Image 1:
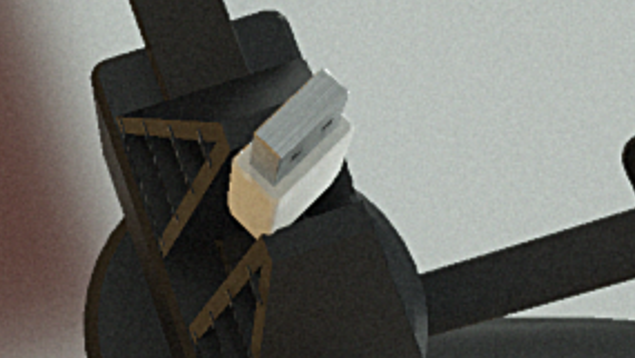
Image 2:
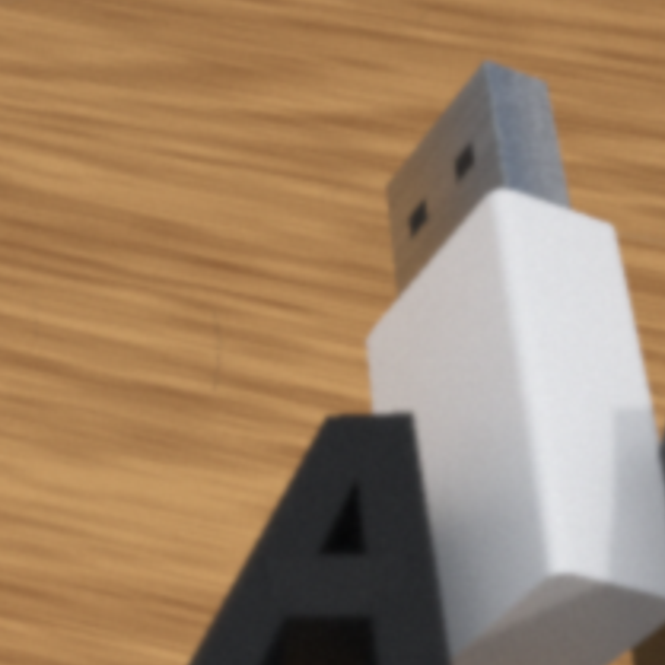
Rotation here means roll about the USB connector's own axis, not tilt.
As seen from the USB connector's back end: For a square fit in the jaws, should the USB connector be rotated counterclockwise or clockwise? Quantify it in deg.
25.9 degrees counterclockwise
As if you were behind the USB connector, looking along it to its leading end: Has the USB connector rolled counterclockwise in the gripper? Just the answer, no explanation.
no
